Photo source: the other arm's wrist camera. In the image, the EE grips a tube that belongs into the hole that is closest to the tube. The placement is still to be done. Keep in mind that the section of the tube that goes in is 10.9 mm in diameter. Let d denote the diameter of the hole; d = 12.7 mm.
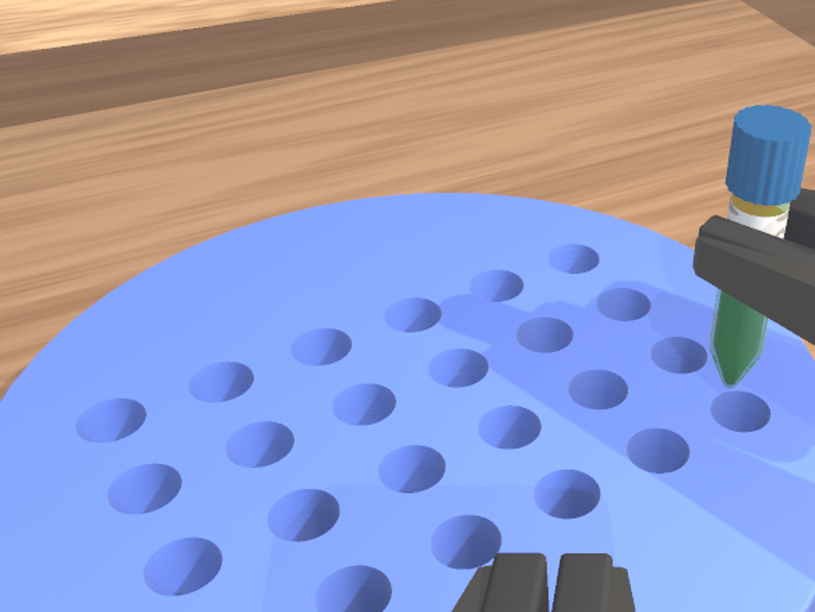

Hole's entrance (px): x=740, y=411
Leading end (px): x=729, y=384
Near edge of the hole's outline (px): x=737, y=431
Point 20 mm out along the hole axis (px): x=752, y=337
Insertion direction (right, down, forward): [-0.07, 0.78, 0.62]
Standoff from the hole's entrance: 6.0 mm
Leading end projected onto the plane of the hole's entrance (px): x=726, y=405
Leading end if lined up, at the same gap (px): x=743, y=389
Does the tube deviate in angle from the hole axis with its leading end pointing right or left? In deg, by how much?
1° left
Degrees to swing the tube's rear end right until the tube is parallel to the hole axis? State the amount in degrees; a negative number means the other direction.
-1
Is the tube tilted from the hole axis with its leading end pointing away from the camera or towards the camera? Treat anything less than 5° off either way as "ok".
ok
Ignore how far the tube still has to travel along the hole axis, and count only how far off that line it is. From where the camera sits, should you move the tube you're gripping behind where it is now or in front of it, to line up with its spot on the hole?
In front
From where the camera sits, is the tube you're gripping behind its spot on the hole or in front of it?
Behind
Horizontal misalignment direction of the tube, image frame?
left
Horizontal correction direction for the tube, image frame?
right
